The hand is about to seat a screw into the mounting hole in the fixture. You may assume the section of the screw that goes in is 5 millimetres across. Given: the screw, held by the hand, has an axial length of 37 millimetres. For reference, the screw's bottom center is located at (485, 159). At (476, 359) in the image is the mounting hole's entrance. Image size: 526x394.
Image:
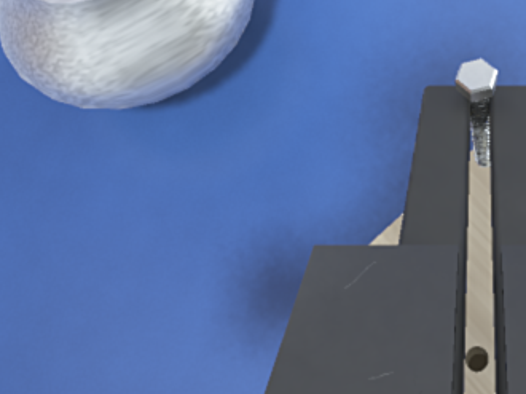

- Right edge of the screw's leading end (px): (494, 159)
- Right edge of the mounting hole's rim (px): (488, 359)
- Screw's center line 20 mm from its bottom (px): (480, 116)
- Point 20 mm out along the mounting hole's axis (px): (474, 352)

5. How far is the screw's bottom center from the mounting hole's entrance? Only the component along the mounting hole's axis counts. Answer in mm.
Hard to tell from nearly end-on: about 1 to 19 mm. A side view would help.
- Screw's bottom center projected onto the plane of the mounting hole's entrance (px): (485, 175)

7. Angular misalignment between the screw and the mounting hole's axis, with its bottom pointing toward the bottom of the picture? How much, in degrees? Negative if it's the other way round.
9

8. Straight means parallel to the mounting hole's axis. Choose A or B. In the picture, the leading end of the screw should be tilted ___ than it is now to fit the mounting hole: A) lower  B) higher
B

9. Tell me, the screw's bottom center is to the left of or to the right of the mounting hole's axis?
Right

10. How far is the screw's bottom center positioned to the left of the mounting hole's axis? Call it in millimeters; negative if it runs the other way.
-2

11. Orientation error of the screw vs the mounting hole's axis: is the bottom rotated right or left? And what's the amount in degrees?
2° right

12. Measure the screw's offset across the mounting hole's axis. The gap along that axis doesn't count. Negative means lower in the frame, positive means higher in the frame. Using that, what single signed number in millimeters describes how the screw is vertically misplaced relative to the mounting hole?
+44 mm

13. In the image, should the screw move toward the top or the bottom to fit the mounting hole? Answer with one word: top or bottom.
bottom
